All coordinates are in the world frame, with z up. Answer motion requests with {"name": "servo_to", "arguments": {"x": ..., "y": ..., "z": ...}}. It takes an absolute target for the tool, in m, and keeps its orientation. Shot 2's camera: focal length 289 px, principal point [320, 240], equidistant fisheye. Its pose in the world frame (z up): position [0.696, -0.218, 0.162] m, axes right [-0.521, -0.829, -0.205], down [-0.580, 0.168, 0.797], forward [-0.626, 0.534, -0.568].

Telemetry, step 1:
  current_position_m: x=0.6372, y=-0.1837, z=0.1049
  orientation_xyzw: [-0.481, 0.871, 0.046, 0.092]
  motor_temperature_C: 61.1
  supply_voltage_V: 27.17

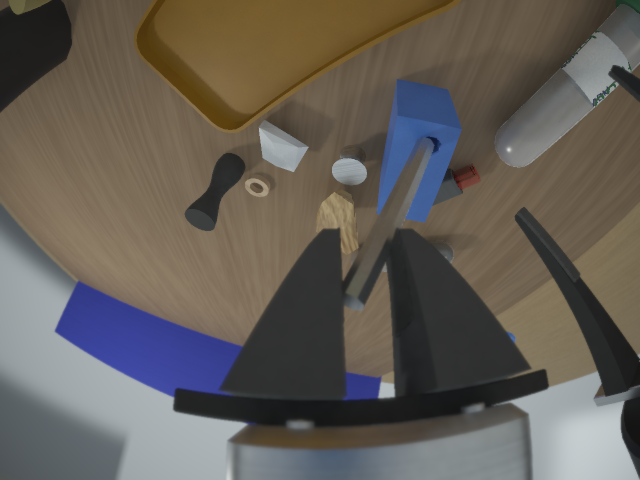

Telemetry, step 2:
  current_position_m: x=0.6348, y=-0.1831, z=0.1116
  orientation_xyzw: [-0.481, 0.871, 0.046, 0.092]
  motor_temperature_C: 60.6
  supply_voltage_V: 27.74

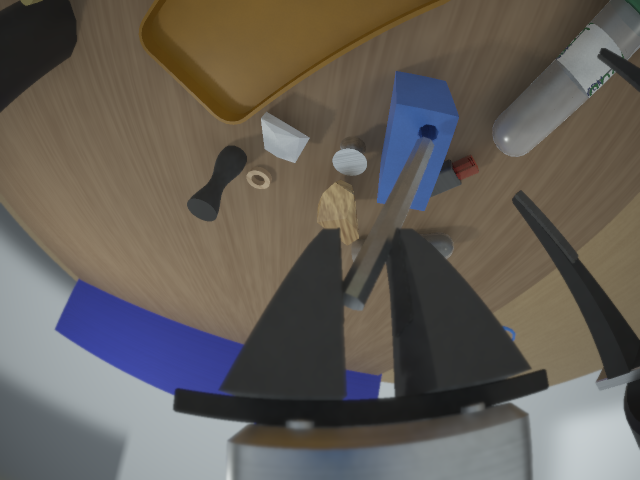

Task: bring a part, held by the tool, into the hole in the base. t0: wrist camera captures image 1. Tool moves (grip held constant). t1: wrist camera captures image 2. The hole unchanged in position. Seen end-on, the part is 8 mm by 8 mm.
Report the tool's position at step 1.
x=0.6372, y=-0.1837, z=0.1049

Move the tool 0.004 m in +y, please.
{"name": "servo_to", "arguments": {"x": 0.6348, "y": -0.1791, "z": 0.1116}}
